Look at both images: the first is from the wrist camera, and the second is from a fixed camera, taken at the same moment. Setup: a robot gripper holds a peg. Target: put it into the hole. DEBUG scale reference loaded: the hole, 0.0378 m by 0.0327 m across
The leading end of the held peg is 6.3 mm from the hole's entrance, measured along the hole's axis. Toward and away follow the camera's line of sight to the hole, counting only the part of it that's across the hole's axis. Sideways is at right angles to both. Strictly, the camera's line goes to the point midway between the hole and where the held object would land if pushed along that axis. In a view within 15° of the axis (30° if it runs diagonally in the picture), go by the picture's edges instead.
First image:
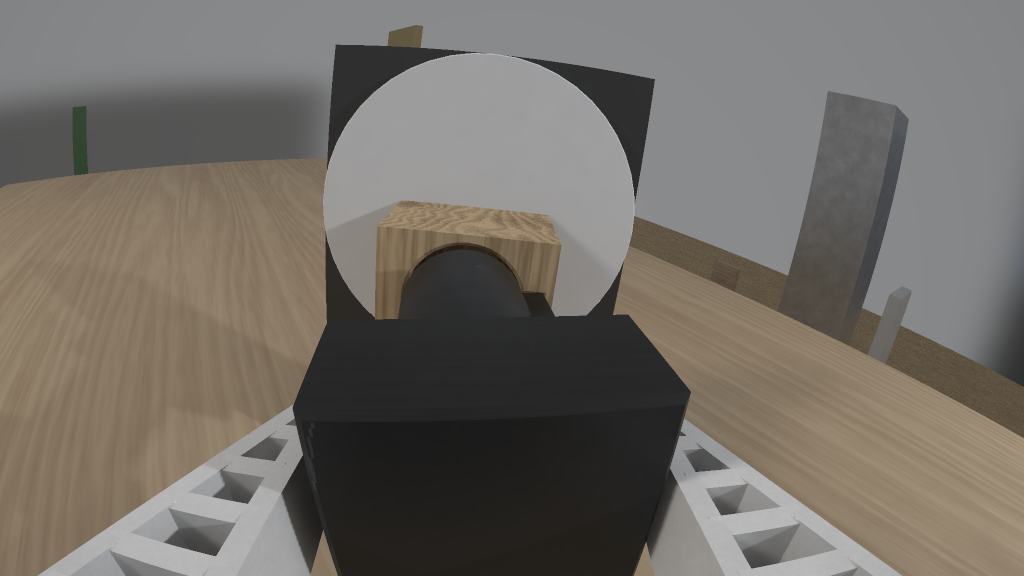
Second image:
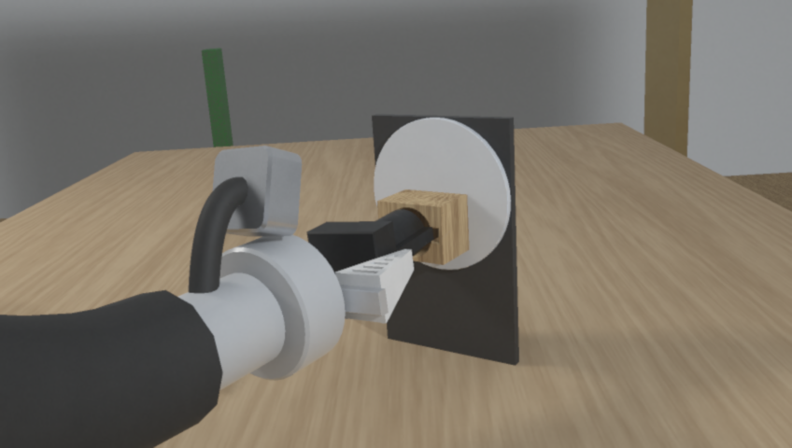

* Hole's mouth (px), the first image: [462, 303]
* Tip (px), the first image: [461, 306]
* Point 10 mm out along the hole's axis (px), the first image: [460, 318]
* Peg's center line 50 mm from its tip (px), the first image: [477, 423]
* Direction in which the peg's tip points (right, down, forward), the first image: [-0.14, -0.37, 0.92]
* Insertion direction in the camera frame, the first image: [-0.03, -0.36, 0.93]
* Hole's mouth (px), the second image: [409, 232]
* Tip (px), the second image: [404, 232]
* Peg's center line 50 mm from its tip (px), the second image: [367, 255]
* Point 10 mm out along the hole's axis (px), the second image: [401, 236]
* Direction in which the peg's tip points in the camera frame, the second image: [0.45, -0.27, 0.85]
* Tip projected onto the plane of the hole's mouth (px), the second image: [409, 230]
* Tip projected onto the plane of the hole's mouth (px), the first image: [463, 297]

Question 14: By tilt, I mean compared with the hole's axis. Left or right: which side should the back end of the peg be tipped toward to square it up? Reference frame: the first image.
Left

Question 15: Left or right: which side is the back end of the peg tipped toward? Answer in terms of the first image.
Right

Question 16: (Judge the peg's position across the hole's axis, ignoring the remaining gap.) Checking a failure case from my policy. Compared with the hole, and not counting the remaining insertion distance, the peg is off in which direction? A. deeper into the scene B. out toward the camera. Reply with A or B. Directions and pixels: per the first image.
B

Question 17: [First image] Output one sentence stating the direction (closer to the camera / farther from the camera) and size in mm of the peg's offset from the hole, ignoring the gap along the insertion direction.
The peg is 2 mm closer to the camera.

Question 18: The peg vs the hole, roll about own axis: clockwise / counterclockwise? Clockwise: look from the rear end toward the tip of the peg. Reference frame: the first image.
Counterclockwise

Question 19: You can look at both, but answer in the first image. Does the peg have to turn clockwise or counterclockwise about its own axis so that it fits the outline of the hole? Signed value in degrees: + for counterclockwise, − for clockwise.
-4
